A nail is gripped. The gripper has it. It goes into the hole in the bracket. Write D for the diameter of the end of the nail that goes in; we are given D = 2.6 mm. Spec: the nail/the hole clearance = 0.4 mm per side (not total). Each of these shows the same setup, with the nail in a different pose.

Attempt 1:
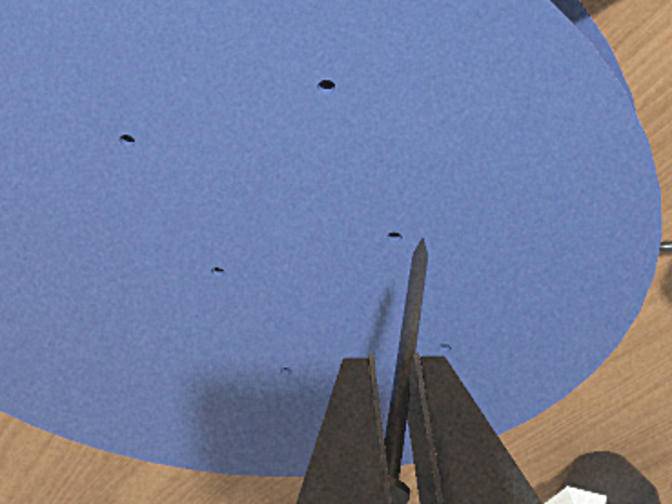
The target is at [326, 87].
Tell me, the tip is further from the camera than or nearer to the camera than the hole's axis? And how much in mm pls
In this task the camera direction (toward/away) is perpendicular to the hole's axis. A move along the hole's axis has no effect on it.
Further, 8.7 mm
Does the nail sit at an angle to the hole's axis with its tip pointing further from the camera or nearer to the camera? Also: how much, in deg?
Further, 0.9 degrees
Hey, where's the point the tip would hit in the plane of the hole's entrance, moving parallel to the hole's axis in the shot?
[417, 124]

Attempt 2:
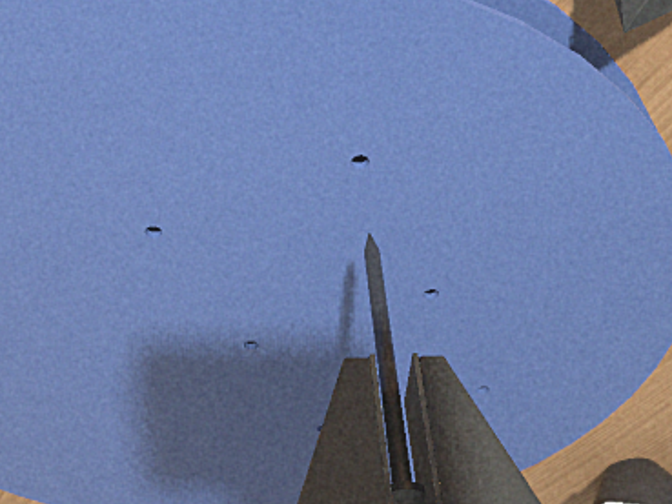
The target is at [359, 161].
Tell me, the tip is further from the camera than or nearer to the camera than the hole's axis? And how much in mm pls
0.0 mm
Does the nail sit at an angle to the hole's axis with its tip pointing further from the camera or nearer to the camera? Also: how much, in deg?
0.0 degrees
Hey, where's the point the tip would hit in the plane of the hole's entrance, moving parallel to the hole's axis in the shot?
[359, 161]

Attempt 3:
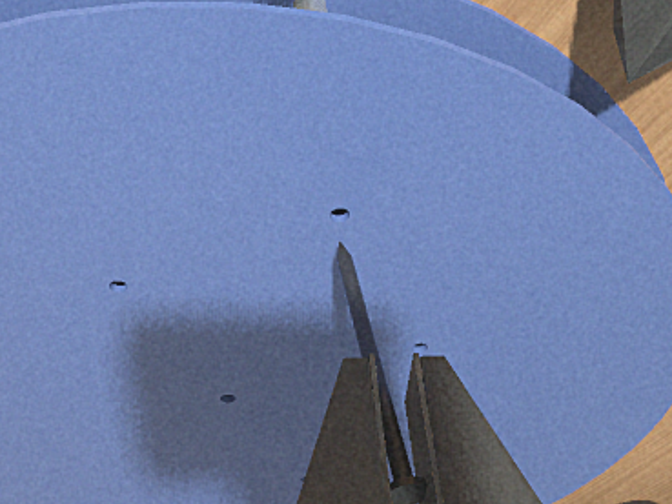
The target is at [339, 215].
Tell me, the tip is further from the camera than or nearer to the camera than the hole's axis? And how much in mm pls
Further, 3.3 mm
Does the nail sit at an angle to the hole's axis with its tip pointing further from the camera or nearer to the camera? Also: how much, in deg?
Further, 2.5 degrees
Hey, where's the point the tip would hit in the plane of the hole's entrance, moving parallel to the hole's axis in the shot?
[338, 229]

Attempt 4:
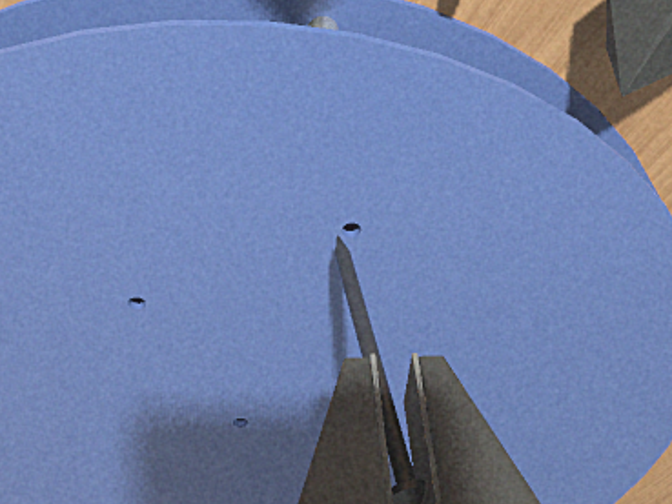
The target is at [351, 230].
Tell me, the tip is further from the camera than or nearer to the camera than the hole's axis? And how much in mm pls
Nearer, 4.2 mm
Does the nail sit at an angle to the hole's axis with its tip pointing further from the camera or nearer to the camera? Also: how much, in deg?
Nearer, 5.4 degrees
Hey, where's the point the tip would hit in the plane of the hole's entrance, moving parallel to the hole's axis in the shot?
[335, 213]

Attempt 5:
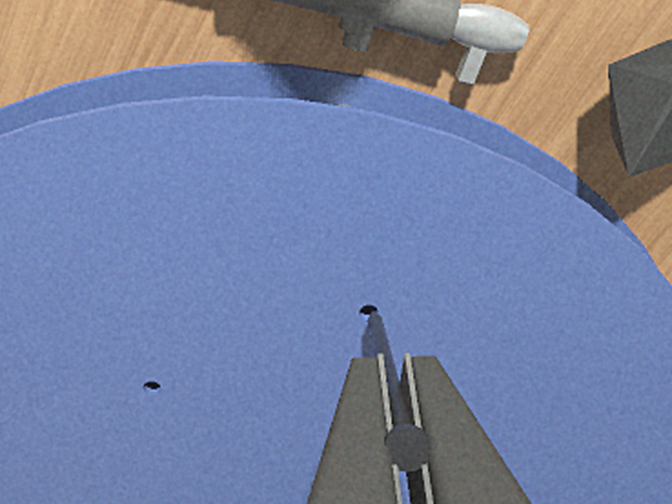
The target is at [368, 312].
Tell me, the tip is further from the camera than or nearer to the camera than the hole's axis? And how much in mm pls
Nearer, 0.8 mm
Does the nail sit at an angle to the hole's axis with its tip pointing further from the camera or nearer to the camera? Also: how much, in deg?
Further, 16.6 degrees
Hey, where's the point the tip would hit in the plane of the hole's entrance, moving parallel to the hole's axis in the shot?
[372, 308]

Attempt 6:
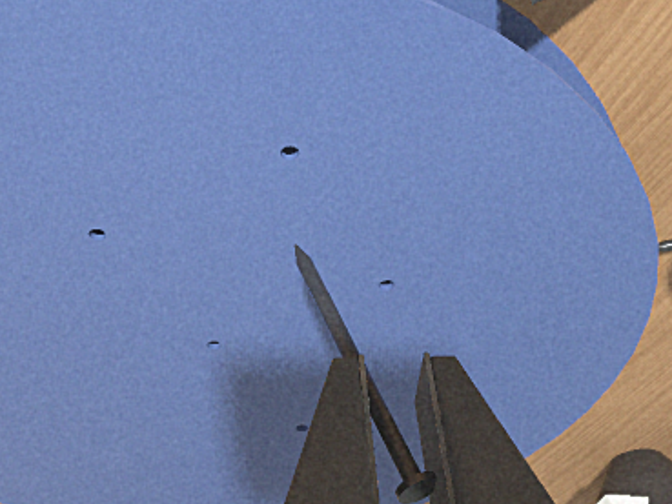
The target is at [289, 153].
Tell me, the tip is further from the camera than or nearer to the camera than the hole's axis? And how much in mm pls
Further, 2.8 mm
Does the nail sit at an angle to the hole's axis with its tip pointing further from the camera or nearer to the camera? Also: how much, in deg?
0.0 degrees
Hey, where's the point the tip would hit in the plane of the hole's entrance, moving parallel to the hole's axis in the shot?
[292, 164]
